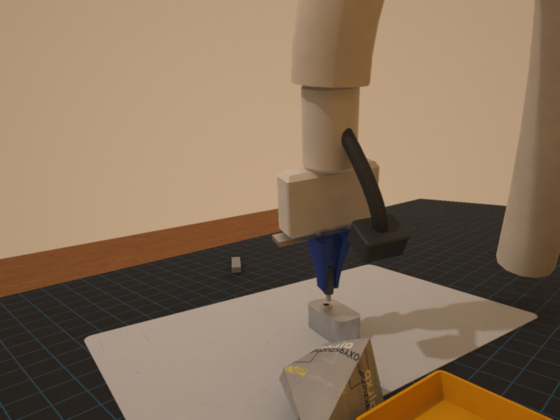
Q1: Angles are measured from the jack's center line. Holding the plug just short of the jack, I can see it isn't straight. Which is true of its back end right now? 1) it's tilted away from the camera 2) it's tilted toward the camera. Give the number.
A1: 2

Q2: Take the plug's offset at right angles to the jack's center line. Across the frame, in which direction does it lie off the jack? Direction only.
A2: right
